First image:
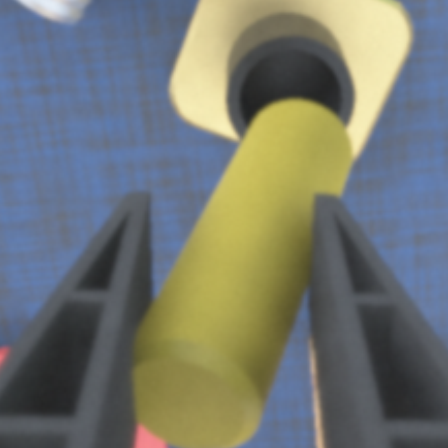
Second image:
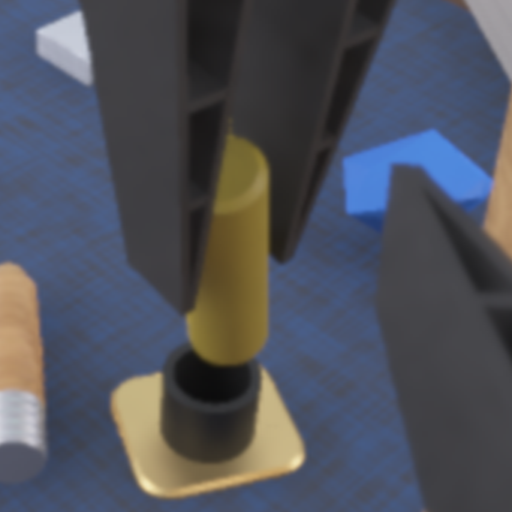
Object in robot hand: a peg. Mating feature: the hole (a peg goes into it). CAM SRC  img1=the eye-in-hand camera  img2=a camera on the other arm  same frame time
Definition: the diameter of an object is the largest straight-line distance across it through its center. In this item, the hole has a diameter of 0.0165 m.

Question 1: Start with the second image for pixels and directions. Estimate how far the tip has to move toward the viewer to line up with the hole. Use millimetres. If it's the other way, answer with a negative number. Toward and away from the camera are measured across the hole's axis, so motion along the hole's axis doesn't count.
-1.0

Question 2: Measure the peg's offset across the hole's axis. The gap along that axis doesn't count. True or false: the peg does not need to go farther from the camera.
False

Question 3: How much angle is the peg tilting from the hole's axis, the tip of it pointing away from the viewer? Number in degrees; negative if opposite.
17.6

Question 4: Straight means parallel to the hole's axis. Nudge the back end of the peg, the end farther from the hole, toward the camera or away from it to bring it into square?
Away from it

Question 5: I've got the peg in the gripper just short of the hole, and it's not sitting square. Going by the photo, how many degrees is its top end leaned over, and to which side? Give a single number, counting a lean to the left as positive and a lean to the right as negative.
4.7°

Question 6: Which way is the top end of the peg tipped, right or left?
It's tipped left.

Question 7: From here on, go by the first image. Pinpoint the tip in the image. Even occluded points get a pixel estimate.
(301, 144)

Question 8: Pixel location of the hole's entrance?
(290, 100)

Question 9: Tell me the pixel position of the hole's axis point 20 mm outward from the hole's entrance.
(297, 144)

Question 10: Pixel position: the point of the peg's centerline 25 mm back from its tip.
(259, 239)

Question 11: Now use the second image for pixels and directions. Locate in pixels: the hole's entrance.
(212, 374)

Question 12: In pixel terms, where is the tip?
(228, 332)

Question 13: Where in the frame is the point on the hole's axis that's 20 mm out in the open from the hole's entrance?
(219, 304)

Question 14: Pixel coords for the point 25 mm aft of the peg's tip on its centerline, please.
(224, 267)

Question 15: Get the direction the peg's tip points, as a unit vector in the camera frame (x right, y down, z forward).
[0.08, 0.53, 0.84]

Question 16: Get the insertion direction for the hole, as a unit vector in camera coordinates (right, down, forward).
[-0.03, 0.76, 0.65]

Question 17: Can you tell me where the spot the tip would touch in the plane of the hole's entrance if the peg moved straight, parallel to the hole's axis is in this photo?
(223, 379)

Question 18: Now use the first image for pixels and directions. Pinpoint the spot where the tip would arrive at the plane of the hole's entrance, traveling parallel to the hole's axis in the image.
(296, 115)
